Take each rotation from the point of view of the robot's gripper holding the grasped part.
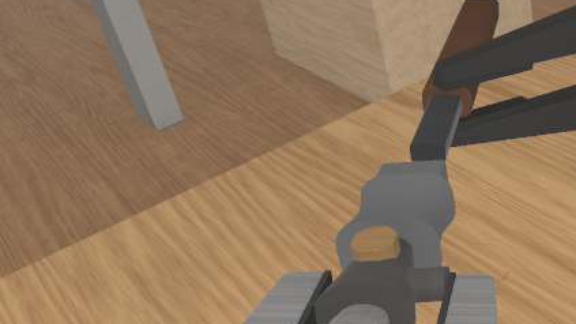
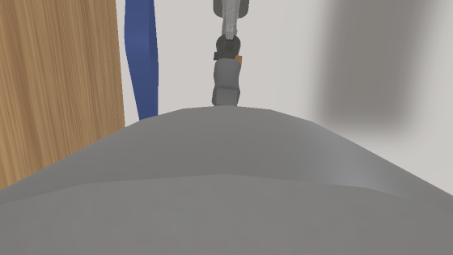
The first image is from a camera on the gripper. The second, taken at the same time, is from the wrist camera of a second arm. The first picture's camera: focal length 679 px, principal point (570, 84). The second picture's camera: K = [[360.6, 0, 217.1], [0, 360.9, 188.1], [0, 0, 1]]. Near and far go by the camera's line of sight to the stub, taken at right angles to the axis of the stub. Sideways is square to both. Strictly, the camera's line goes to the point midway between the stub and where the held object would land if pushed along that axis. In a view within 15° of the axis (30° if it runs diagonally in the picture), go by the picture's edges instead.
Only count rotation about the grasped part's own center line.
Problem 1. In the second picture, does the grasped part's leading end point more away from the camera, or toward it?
Toward
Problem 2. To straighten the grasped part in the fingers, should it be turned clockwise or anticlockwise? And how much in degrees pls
5° clockwise
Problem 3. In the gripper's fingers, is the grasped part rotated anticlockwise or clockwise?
Anticlockwise
